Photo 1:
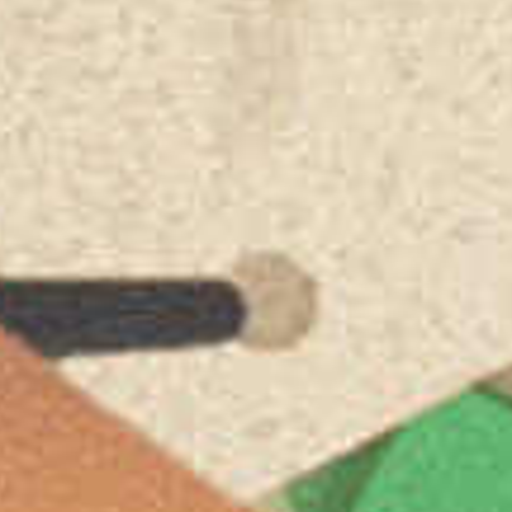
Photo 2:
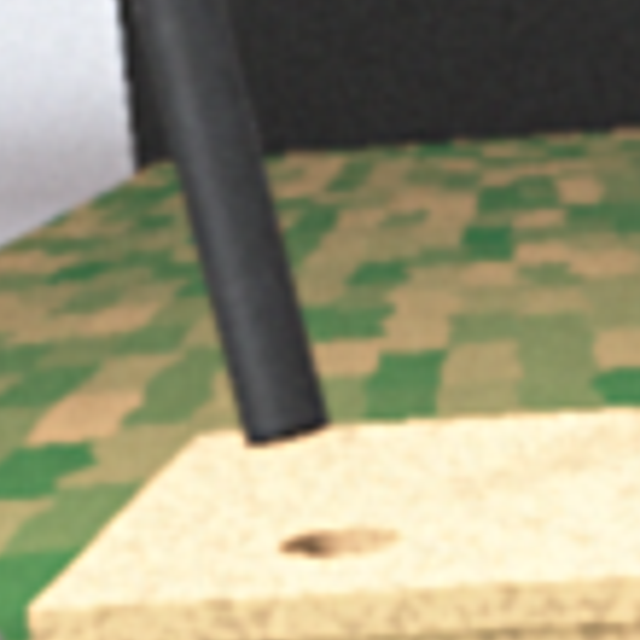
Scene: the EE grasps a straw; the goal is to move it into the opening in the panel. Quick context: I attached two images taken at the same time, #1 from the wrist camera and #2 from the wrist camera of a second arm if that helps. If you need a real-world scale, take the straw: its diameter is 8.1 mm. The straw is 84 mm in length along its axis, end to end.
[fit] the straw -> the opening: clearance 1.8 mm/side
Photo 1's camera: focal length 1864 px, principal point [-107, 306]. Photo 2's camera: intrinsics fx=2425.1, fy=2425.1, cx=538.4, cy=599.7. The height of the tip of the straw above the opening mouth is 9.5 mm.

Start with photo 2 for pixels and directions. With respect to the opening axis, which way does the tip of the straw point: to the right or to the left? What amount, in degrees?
Right, 9 degrees

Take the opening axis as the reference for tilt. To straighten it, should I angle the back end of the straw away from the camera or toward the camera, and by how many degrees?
Toward the camera, 19 degrees

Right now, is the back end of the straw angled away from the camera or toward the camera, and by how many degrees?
Away from the camera, 19 degrees

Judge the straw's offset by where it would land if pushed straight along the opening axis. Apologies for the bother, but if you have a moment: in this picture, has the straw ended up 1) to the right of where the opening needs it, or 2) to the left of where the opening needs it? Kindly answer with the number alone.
2

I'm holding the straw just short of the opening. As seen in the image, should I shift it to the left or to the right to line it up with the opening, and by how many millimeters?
To the right, 3.9 mm

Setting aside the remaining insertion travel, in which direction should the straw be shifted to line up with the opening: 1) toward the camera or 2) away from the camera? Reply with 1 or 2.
1
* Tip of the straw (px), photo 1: [212, 312]
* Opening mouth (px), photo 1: [267, 301]
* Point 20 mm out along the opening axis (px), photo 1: [257, 333]
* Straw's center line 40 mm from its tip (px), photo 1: [37, 318]
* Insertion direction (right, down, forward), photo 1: [0.24, -0.17, 0.96]
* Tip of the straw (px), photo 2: [288, 436]
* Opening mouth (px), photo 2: [342, 541]
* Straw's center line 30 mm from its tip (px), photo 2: [209, 123]
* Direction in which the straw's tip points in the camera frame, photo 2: [0.25, 0.97, -0.06]
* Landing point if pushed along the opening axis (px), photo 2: [298, 537]
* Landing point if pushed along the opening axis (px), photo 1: [219, 298]
